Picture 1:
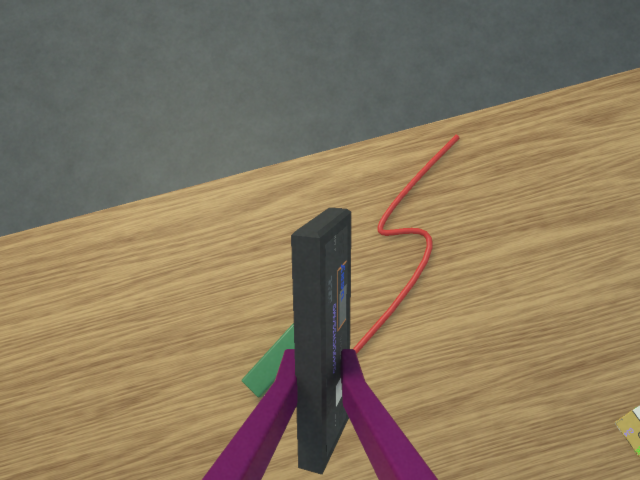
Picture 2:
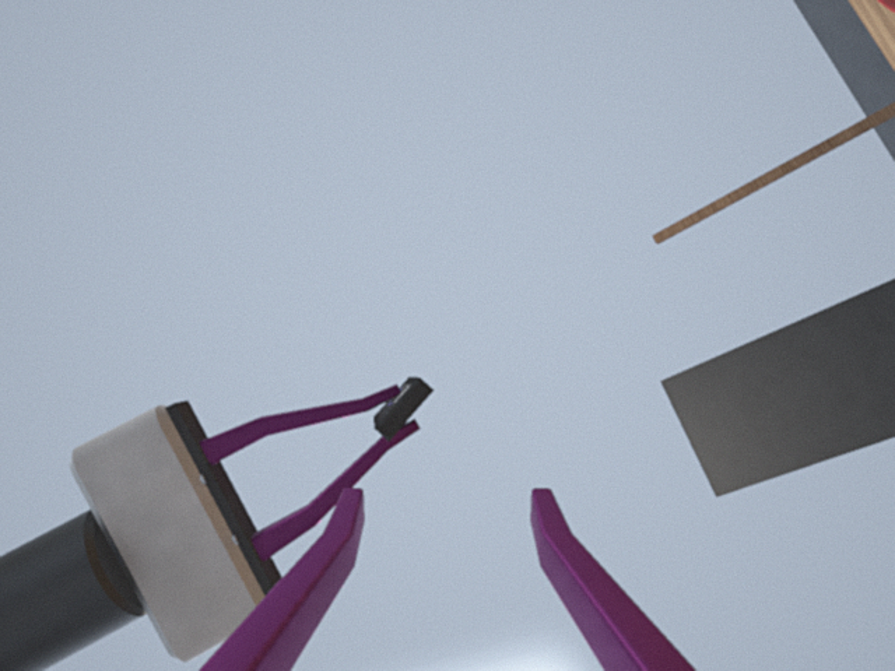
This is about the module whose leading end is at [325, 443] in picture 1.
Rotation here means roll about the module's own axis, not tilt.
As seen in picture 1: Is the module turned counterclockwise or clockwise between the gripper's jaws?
Clockwise
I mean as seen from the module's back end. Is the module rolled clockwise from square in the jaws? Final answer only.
Yes
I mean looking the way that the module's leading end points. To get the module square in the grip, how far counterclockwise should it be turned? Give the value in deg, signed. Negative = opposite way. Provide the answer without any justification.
20
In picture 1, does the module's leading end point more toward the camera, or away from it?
Away
